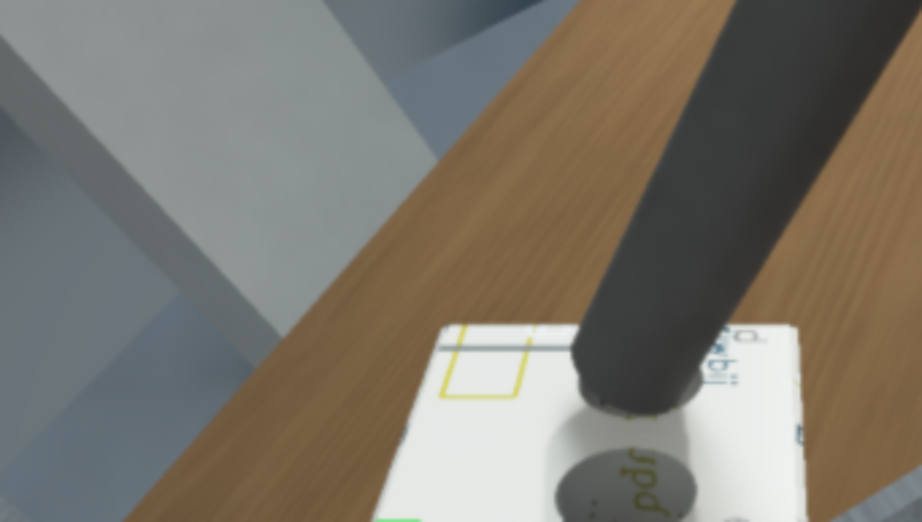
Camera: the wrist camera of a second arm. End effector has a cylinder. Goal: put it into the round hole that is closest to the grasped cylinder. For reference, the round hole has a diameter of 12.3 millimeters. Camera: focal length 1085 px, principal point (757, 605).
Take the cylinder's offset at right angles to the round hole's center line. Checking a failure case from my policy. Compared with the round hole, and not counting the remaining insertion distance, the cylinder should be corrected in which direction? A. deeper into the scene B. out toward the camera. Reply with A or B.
A
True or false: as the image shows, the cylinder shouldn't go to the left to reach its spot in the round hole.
True
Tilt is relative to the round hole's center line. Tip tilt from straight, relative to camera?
12° away from the camera.
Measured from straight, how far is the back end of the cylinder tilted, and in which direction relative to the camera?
12°, toward the camera
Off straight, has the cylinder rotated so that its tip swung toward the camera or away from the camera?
Away from the camera
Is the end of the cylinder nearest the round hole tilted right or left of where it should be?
left
